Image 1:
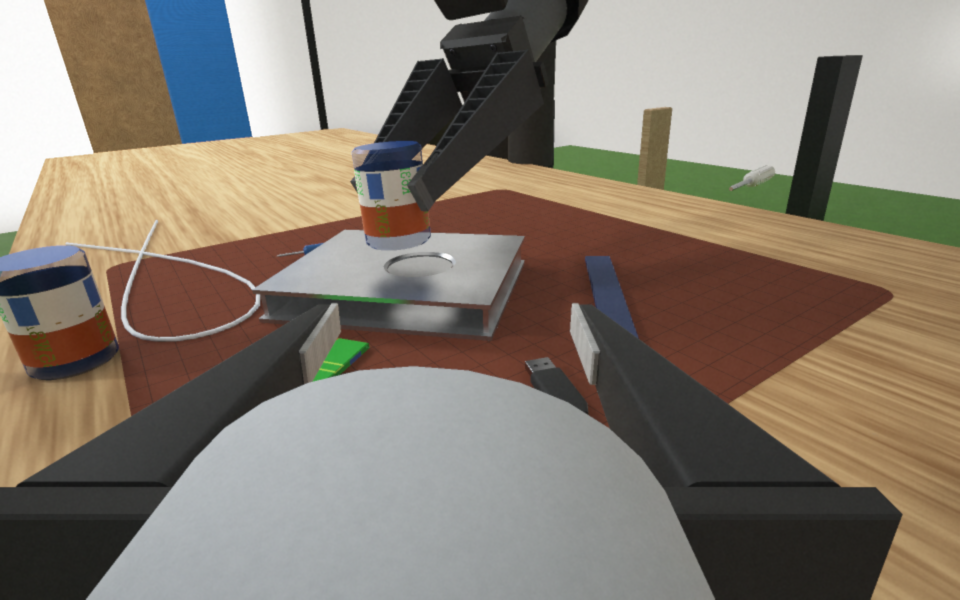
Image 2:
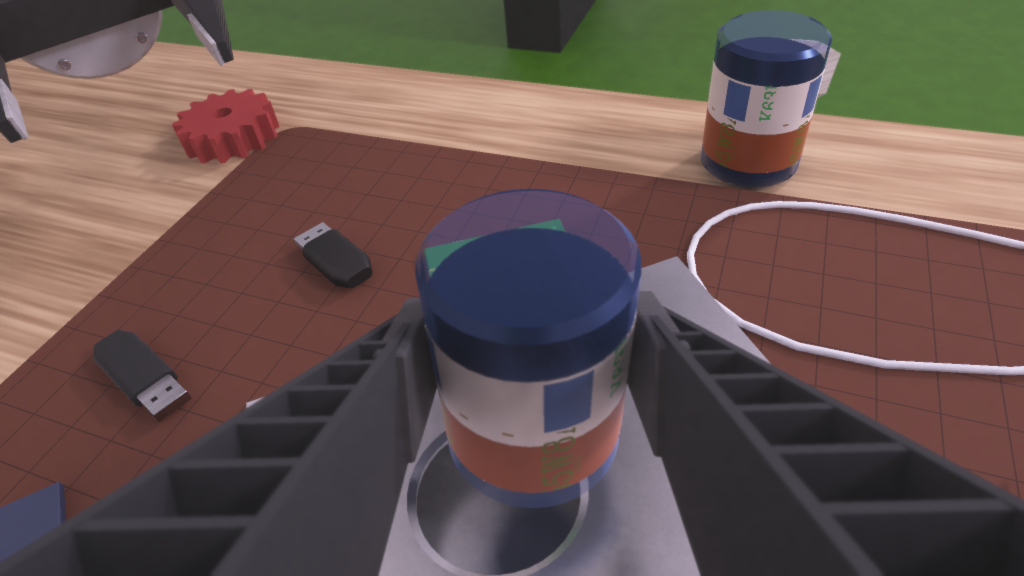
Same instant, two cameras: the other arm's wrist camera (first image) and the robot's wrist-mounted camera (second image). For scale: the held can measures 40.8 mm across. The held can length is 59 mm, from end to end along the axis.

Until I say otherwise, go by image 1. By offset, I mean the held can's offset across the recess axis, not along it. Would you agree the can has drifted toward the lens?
No
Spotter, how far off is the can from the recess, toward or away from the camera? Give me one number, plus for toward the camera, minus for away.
-2.3 mm
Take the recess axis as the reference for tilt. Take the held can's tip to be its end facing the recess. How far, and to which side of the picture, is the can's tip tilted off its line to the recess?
1.8° to the right
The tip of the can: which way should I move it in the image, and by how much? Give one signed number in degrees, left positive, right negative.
1.8°
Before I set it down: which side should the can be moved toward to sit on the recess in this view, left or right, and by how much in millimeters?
Right, 11.7 millimeters
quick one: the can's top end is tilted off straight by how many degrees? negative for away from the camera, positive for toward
-1.6°
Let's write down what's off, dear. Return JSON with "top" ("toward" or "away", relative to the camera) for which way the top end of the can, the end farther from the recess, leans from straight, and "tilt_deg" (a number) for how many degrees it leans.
{"top": "away", "tilt_deg": 1.6}
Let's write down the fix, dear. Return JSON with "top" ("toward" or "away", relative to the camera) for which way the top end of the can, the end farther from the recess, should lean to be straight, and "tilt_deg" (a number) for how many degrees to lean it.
{"top": "toward", "tilt_deg": 1.6}
